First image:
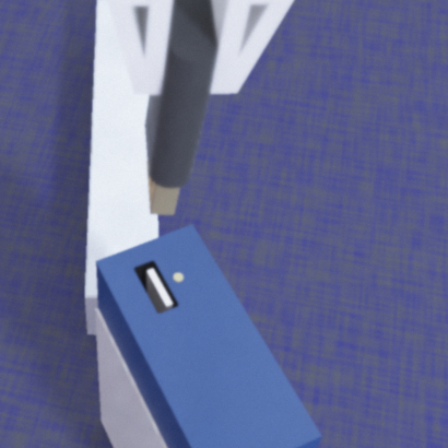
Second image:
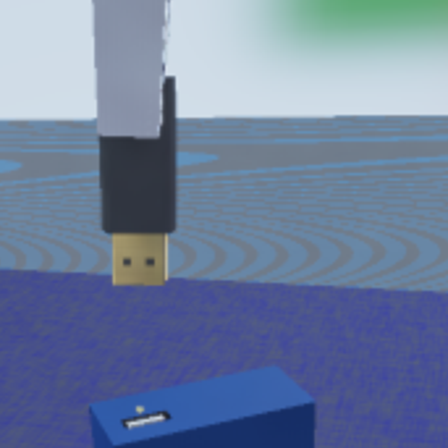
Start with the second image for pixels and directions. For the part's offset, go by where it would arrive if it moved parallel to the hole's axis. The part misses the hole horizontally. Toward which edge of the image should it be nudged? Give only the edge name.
left
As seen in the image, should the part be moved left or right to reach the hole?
Left
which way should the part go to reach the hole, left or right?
left
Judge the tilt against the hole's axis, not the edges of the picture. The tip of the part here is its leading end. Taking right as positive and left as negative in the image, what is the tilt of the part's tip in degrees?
-3°
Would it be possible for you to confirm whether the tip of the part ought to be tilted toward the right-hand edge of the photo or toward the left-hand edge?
It ought to be tilted toward the right-hand edge.
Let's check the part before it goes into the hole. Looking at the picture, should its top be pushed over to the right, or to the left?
Left
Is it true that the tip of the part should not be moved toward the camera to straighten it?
Yes
